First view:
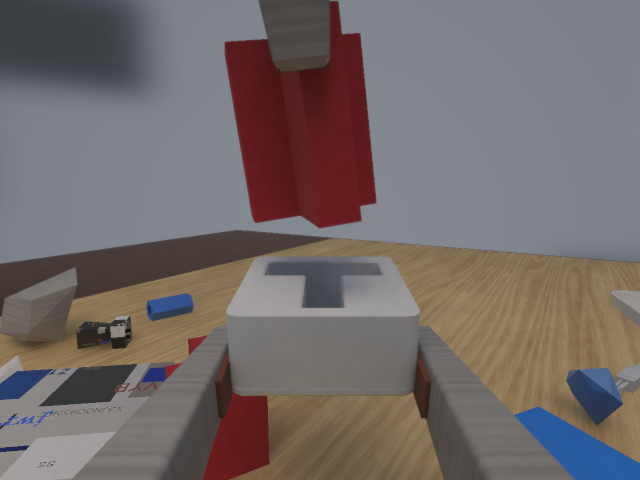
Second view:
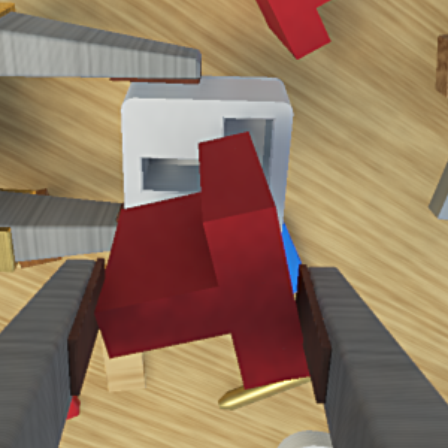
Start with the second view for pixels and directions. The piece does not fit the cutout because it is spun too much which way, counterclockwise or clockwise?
counterclockwise
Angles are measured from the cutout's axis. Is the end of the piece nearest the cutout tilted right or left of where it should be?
left
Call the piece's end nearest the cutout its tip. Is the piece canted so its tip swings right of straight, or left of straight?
Left
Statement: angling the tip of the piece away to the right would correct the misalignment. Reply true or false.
true
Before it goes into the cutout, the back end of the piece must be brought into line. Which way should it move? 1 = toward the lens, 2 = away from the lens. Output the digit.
2
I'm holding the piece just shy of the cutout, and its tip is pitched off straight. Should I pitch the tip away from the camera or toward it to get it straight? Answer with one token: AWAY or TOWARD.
TOWARD
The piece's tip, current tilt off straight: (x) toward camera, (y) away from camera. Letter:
y
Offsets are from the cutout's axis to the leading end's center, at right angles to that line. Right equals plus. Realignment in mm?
2.8 mm
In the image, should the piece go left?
No
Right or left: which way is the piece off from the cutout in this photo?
It's off to the left.
